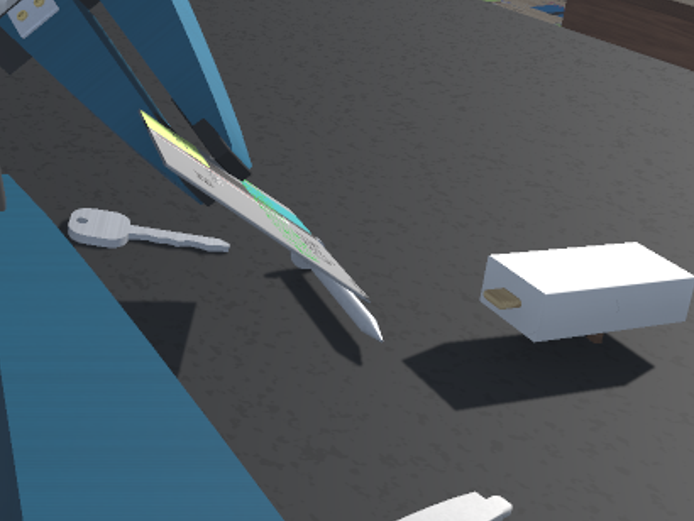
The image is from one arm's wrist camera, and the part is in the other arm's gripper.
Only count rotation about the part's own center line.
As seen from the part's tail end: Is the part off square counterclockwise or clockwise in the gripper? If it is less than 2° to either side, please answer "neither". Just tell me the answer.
Clockwise
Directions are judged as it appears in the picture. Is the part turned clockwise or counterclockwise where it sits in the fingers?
Counterclockwise
